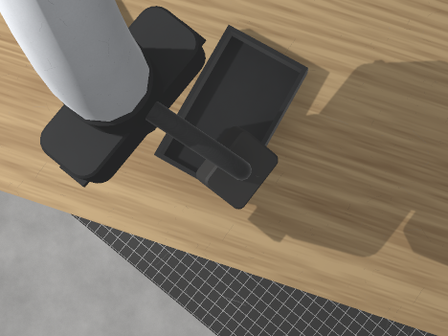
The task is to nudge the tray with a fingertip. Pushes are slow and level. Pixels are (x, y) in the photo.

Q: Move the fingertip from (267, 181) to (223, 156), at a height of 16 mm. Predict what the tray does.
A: It slides, and turns clockwise by about 20° (seen from above).

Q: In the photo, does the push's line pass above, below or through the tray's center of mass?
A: Below it

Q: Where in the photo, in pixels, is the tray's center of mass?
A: (232, 113)

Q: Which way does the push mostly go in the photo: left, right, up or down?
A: left
